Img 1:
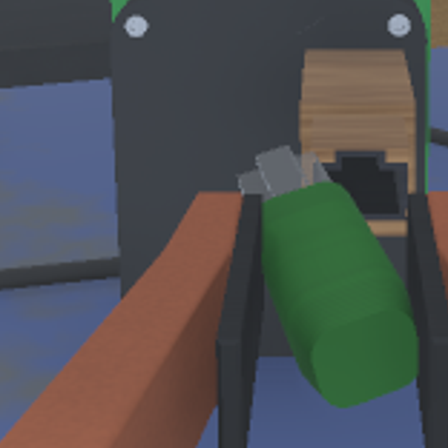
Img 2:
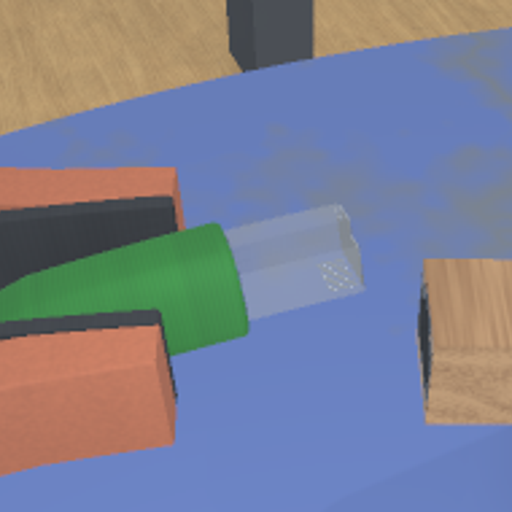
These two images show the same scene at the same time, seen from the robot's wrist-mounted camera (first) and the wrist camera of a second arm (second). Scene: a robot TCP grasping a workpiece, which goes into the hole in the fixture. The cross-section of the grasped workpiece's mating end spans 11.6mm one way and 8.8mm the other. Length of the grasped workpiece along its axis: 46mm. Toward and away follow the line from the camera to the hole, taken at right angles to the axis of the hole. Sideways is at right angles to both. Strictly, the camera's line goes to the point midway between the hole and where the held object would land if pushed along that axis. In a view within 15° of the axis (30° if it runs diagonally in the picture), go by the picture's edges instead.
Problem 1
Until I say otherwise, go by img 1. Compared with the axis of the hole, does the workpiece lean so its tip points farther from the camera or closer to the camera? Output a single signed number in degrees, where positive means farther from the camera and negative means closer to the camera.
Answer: -4
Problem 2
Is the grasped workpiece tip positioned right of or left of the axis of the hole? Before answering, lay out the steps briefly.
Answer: Tip at (280, 182), hole at (360, 192)
Gap along the axis ≈ 8.8 mm
Pushed straight in, it lands at (283, 161)
Its miss has a component of 77.7 px left
Scale that way ≈ 6.54 px/mm
Offset = 77.7 / 6.54 = 11.9 mm
Final answer: Left
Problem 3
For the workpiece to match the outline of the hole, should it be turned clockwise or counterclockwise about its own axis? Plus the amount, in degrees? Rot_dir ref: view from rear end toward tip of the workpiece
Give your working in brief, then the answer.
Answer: Across its tip, its midline runs from (242, 195) to (318, 169)
Matched to the hole, that would run from (241, 186) to (319, 178)
So it's rolled about 14° counterclockwise
Final answer: Clockwise, 14°
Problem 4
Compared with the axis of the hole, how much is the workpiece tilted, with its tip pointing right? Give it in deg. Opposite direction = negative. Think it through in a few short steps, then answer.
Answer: Tip at (280, 182)
30 mm back along its center line: (331, 285)
If it were straight, that would be at (269, 273)
The difference has a component of 62.2 px right
At about 8.29 px/mm, that's 62.2 / 8.29 = 7.5 mm
Its rear end leans asin(7.5 / 30) = 14° that way, so its tip points left
Final answer: -14
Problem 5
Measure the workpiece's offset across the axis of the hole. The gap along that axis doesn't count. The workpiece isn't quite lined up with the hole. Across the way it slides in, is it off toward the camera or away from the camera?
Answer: toward
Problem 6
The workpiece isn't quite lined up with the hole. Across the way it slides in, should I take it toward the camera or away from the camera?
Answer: away
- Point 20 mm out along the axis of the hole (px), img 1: (363, 246)
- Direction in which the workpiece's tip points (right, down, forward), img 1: [-0.26, -0.27, 0.93]
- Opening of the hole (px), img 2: (424, 341)
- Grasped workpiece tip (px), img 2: (350, 248)
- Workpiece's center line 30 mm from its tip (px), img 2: (117, 309)
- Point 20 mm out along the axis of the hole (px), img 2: (261, 343)
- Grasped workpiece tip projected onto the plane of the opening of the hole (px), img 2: (419, 248)
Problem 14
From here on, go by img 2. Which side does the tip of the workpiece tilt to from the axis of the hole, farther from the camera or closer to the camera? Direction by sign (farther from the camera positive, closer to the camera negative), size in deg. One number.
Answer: 8
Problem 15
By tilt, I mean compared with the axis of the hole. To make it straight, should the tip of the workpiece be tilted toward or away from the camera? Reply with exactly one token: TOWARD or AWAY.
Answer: TOWARD
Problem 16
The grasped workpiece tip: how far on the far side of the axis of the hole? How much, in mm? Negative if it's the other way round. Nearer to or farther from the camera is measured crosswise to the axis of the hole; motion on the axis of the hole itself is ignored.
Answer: 4.9
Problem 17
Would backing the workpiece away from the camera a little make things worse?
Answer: Yes
